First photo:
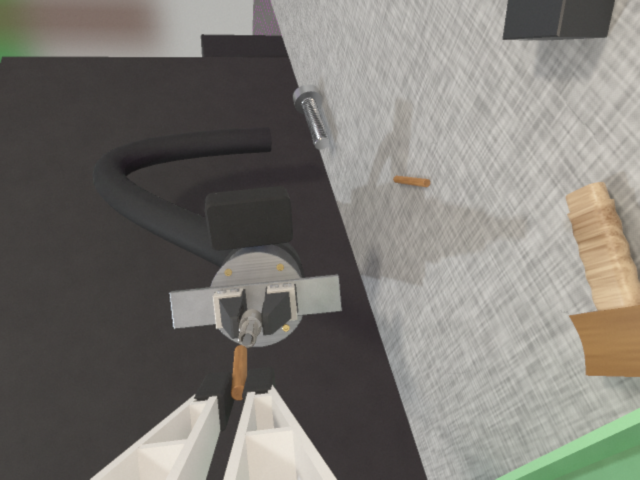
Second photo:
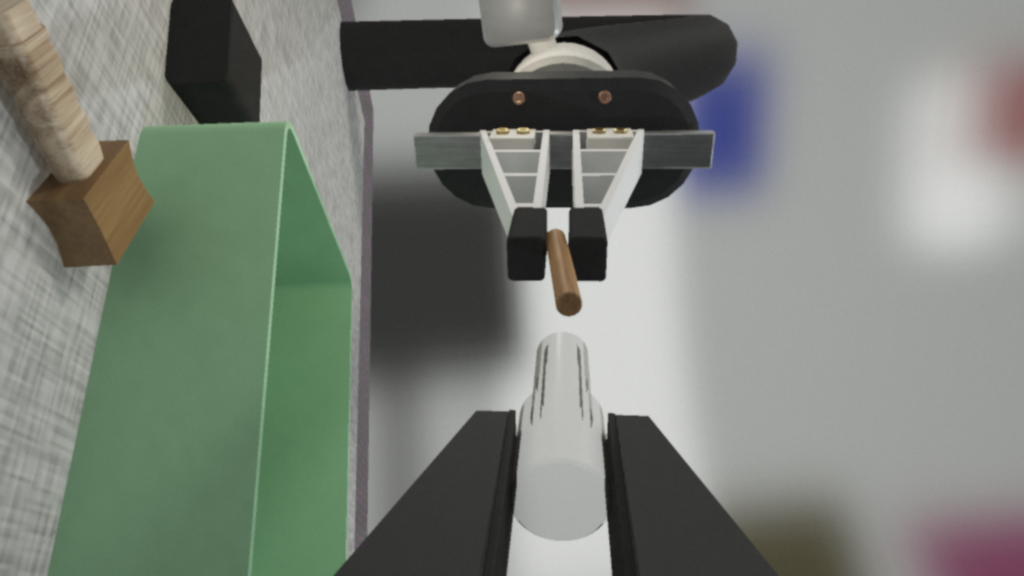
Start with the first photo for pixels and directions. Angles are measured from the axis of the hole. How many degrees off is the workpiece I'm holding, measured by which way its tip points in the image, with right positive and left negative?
-4°
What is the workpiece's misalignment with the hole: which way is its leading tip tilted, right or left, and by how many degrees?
Left, 4 degrees
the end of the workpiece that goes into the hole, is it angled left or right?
left
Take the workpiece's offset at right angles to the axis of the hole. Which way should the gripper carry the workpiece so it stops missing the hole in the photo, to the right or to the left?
It should carry it to the right.
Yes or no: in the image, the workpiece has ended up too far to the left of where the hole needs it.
Yes
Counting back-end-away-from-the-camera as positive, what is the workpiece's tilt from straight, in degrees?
-2 degrees
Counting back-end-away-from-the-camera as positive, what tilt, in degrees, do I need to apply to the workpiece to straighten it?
2 degrees
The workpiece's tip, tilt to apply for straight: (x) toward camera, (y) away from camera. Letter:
x
